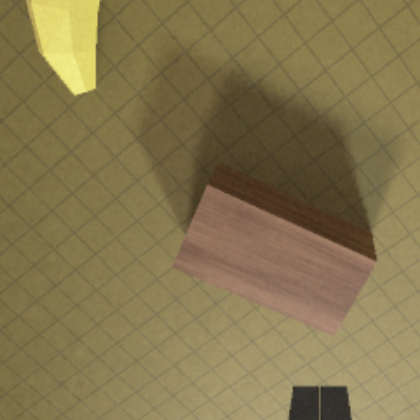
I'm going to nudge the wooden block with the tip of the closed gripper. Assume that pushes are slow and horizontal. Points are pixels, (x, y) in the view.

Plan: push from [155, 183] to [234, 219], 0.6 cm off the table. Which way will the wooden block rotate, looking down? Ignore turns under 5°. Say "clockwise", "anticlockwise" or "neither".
neither

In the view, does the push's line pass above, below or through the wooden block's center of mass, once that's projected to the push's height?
Through it
